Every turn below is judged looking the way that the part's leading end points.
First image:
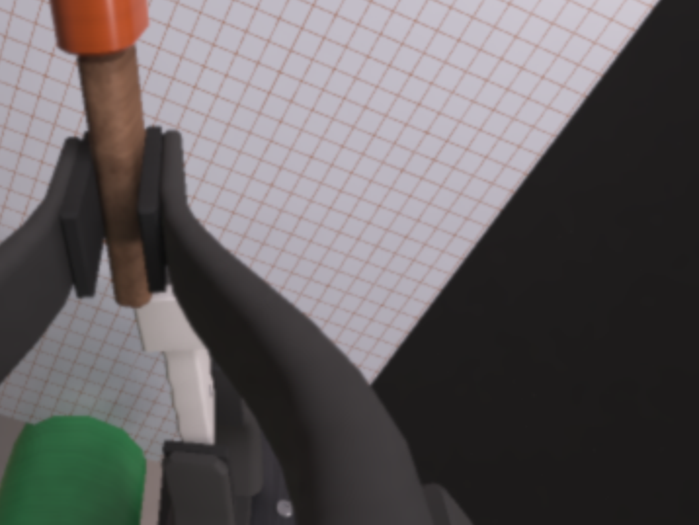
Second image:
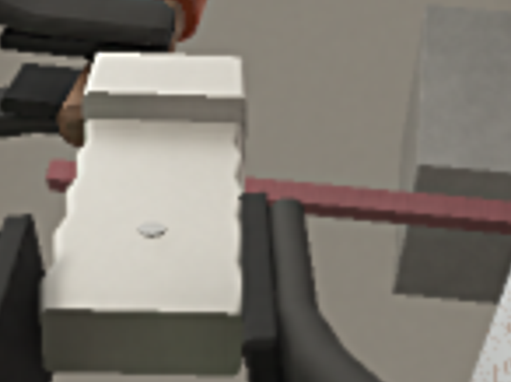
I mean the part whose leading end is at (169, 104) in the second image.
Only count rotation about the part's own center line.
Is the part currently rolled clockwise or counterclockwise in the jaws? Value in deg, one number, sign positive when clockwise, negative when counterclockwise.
8

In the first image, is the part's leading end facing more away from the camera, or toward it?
toward
